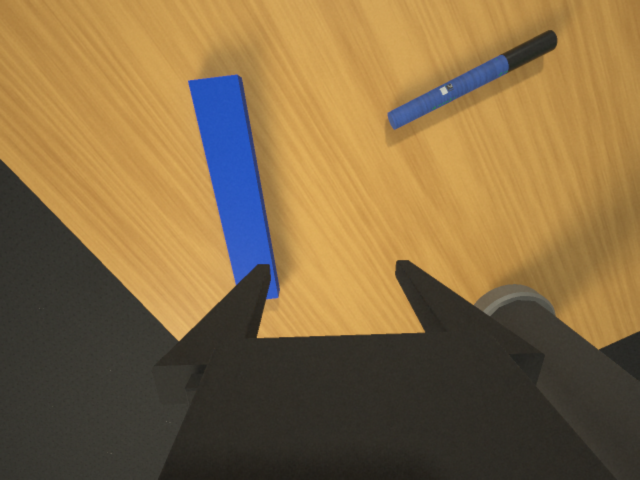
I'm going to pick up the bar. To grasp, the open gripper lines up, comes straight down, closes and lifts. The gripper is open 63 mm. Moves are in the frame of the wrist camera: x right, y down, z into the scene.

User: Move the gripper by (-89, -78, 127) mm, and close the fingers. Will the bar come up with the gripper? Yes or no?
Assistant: Yes
